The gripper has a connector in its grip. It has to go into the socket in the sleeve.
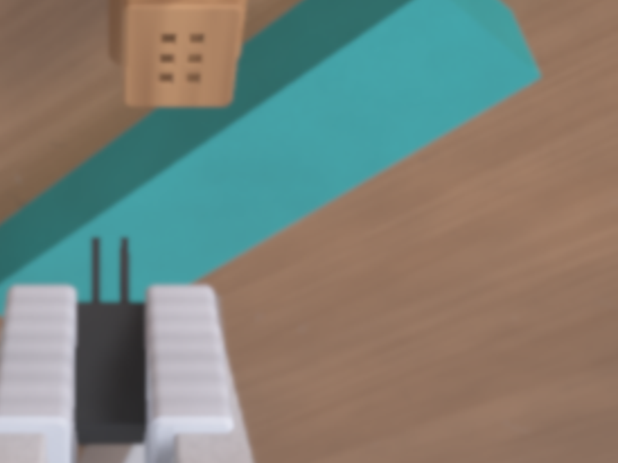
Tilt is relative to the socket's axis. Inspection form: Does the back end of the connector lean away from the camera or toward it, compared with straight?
The back end leans 13° away from the camera.
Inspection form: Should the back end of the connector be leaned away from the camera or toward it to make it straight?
The back end should be leaned 13° toward the camera.
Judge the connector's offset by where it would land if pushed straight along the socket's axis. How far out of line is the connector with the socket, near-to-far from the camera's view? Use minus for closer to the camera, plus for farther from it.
+16.3 mm
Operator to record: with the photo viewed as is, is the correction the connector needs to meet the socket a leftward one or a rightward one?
Rightward
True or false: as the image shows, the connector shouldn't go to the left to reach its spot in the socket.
True
